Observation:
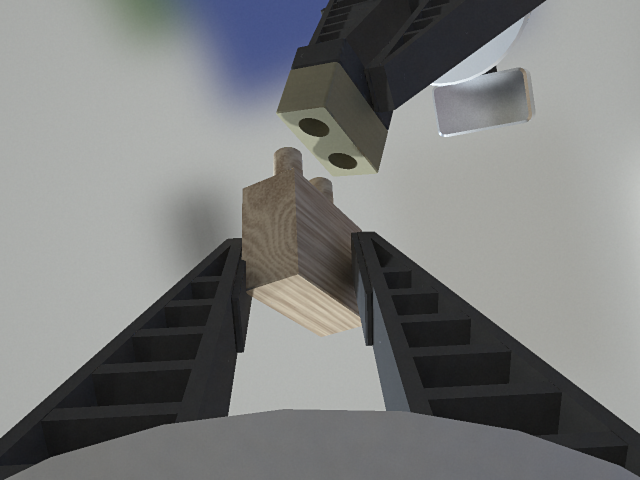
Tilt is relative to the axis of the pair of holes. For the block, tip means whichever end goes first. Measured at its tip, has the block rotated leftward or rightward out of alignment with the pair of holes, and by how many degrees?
Leftward, 15.8°

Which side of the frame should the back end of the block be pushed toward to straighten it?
Left

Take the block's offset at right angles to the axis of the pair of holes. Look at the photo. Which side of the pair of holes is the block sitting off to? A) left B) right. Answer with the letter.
A

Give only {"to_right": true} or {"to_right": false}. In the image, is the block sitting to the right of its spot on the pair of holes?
{"to_right": false}

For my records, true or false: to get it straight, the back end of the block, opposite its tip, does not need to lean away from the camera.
False

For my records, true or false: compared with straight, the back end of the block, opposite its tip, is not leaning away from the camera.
True

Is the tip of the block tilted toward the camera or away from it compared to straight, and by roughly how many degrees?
Away from the camera, 10.0°

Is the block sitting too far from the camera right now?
Yes

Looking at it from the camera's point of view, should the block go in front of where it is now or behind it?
front

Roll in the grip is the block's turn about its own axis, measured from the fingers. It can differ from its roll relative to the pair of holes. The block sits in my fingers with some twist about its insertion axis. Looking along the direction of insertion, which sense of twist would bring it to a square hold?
Clockwise

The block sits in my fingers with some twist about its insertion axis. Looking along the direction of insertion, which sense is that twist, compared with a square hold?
Counterclockwise

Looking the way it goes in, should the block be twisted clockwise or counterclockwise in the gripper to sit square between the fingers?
It should be twisted clockwise in the gripper.
